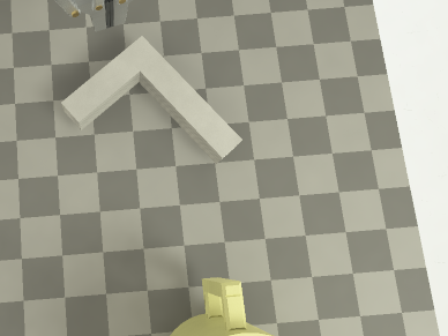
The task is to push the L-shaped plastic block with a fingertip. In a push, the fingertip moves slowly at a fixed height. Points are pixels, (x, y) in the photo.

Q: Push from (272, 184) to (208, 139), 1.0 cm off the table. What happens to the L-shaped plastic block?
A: It slides along with almost no turn.
